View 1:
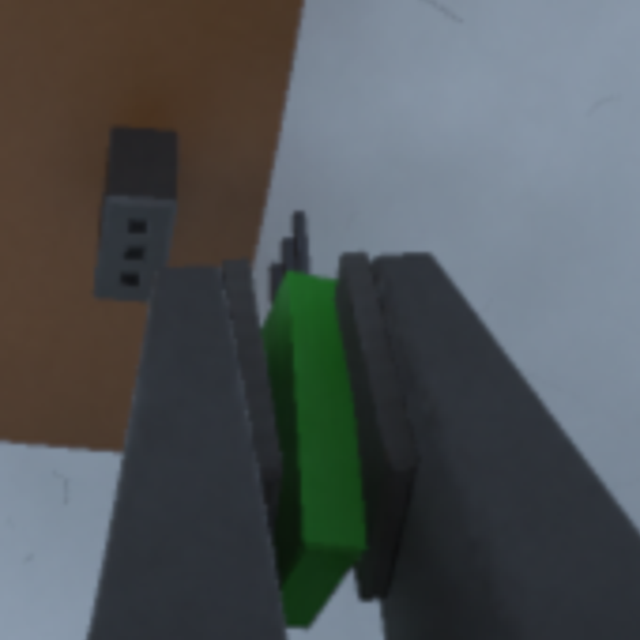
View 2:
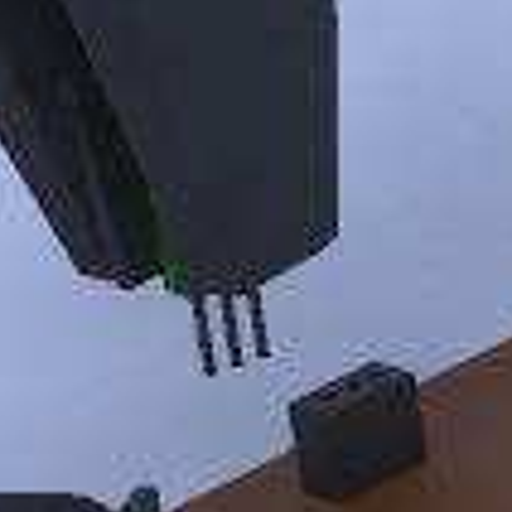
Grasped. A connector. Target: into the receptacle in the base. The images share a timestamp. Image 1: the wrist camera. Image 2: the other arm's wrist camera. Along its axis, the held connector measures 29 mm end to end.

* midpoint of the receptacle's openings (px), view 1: (134, 254)
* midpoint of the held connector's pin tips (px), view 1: (286, 241)
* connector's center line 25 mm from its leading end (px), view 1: (304, 531)
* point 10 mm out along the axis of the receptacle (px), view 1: (129, 355)
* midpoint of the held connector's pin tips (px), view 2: (237, 365)
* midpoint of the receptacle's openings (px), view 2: (350, 385)
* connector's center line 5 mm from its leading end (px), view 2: (227, 310)
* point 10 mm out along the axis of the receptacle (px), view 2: (330, 274)
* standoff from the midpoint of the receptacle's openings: 1 mm
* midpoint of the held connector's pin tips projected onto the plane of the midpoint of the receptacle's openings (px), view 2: (238, 373)
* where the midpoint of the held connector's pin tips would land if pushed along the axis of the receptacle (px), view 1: (286, 234)
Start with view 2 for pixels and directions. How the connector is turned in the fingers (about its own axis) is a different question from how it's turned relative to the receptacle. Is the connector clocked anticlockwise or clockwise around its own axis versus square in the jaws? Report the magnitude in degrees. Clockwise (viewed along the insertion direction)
clockwise, 13.7 degrees
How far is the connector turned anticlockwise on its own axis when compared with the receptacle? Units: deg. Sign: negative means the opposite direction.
-9.0
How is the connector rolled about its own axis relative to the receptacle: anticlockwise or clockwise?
clockwise
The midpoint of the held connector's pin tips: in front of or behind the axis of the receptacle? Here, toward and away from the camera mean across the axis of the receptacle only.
behind
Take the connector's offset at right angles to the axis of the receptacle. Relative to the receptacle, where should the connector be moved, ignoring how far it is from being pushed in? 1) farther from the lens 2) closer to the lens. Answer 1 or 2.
2
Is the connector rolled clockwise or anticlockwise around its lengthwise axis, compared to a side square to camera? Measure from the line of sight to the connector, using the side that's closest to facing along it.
anticlockwise
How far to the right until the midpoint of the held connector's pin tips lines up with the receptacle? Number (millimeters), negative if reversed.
+9
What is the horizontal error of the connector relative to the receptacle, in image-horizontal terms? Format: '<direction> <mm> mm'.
left 9 mm
